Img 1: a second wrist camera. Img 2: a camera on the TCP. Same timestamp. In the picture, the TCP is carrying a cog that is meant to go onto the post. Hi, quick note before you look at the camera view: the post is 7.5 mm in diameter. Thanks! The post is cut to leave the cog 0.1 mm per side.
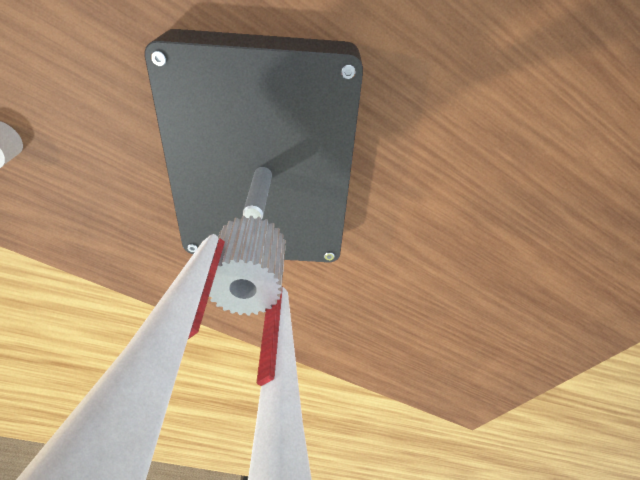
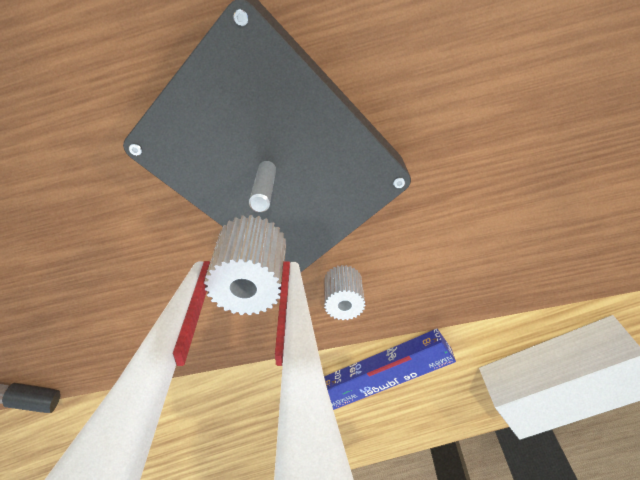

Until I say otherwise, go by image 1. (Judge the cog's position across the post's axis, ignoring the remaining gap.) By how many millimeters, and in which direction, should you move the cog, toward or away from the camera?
3.1 mm away from the camera

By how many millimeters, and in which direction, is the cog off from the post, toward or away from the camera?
3.1 mm toward the camera

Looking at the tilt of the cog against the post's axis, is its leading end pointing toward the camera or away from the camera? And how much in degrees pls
Away, 2°

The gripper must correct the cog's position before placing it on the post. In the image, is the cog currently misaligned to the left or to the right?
To the right

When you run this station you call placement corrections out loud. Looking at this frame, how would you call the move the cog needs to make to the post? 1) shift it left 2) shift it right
1
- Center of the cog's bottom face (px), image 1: [252, 243]
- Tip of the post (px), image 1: [252, 215]
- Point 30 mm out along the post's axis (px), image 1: [238, 271]
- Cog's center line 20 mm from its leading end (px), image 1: [243, 285]
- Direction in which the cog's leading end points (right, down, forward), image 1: [-0.01, -0.60, 0.80]
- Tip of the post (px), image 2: [259, 204]
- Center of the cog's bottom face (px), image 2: [252, 242]
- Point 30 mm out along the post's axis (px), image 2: [247, 253]
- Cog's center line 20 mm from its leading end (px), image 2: [244, 285]
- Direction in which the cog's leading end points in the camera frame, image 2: [-0.01, -0.60, 0.80]
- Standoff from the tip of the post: 19.1 mm
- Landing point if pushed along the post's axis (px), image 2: [259, 213]
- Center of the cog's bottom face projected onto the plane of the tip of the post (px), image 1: [260, 210]
